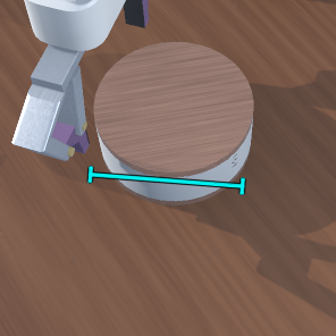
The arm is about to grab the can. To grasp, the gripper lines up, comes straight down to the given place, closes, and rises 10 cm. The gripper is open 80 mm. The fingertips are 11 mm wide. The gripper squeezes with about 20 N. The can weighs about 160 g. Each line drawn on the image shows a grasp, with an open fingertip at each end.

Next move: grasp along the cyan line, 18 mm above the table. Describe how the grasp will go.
It slips out as the fingers close.
